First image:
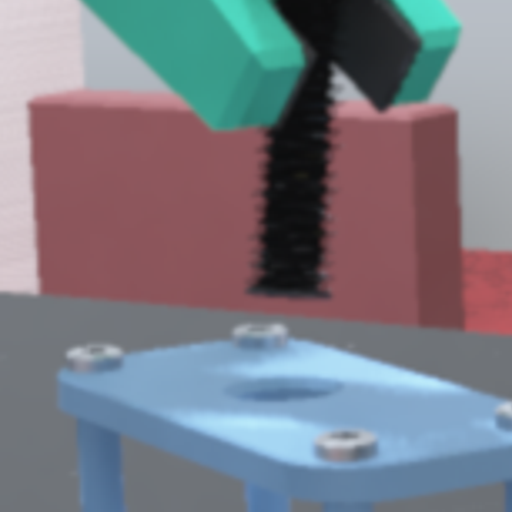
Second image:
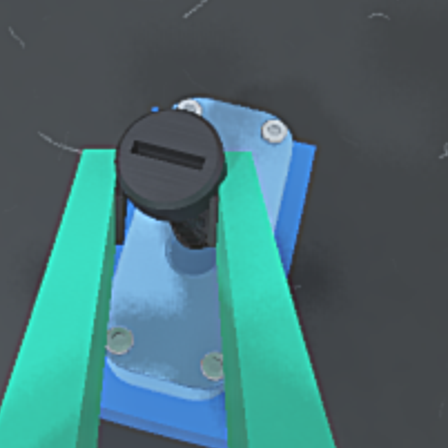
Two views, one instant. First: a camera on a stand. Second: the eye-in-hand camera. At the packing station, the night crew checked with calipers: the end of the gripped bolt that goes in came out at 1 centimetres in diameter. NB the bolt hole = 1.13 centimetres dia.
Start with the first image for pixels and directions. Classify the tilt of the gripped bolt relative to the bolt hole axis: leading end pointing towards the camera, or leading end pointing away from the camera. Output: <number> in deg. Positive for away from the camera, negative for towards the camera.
-7
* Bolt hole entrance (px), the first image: (283, 388)
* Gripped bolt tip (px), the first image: (288, 296)
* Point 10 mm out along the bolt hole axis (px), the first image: (279, 299)
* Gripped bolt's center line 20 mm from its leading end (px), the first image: (300, 113)
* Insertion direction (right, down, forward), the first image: [0.03, 0.98, 0.20]
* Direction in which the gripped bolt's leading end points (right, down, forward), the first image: [-0.07, 1.00, 0.07]
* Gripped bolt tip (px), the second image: (197, 229)
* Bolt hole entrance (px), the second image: (194, 250)
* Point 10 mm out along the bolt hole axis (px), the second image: (196, 236)
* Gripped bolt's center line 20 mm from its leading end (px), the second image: (184, 198)
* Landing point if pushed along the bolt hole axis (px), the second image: (195, 243)
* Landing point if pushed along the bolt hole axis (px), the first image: (292, 390)
